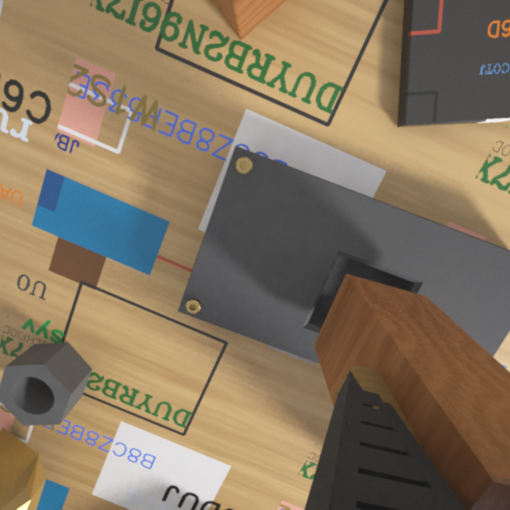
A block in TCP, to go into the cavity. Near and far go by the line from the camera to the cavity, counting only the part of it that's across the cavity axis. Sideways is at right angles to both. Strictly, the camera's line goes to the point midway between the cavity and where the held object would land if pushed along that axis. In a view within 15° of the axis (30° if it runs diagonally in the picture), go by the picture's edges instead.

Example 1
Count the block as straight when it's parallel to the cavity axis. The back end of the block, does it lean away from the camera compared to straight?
Yes
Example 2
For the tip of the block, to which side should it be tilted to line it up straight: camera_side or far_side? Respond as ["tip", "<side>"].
["tip", "far_side"]
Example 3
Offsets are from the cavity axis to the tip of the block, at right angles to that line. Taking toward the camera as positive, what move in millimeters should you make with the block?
0.7 mm
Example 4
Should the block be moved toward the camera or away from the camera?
toward the camera
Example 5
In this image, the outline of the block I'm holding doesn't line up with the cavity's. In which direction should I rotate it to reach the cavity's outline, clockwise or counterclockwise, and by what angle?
Clockwise, 3°.
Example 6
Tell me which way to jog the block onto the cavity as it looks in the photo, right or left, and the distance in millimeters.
Right, 1.0 millimeters
